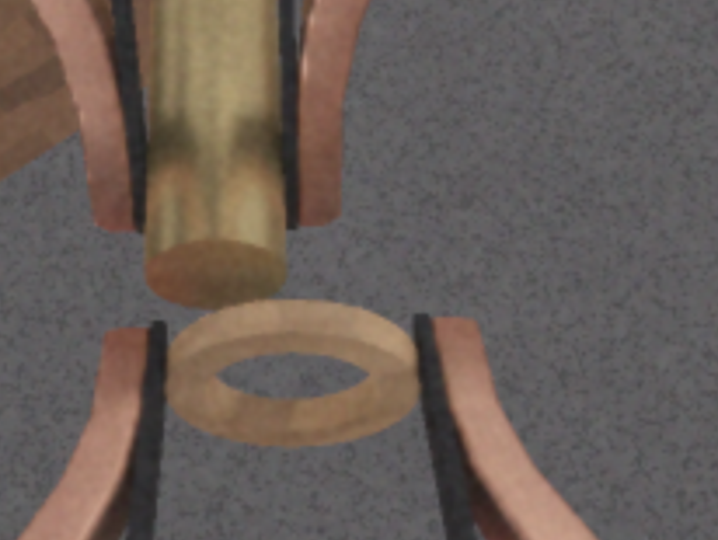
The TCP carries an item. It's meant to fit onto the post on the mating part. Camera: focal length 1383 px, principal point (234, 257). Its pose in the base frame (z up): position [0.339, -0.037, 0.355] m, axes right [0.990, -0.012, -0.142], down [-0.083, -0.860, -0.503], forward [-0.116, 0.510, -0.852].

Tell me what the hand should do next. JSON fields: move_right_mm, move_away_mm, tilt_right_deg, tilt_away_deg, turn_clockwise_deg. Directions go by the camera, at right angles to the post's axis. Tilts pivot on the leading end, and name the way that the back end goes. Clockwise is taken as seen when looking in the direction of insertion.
{"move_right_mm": -8.4, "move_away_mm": -1.7, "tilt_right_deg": 1, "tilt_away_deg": 2, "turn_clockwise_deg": 0}
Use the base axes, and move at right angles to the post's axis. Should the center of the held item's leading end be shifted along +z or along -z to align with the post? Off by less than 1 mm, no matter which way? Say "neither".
+z
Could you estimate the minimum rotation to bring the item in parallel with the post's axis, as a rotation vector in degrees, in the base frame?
[2, 0, 1]
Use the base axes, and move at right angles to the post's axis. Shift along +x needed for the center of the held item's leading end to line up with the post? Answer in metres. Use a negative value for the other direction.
-0.008
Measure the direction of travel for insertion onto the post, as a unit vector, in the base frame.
[0.00, 1.00, 0.00]
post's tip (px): (215, 276)
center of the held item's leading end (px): (291, 361)
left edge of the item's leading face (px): (167, 361)
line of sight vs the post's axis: 60°
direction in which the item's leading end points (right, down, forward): [0.01, -0.84, 0.54]
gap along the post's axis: 0.010 m
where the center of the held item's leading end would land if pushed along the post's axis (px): (288, 281)
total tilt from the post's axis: 2°
